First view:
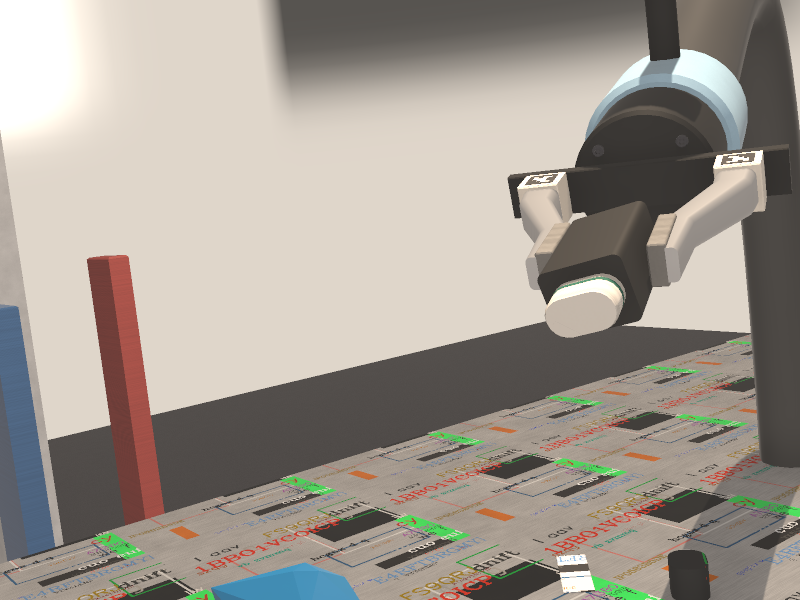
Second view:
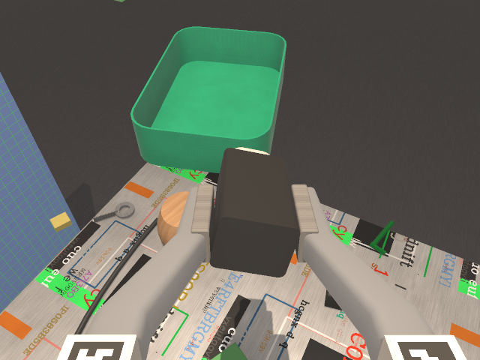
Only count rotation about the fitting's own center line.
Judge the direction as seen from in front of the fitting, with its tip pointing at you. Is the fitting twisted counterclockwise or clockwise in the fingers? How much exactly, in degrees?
12° counterclockwise
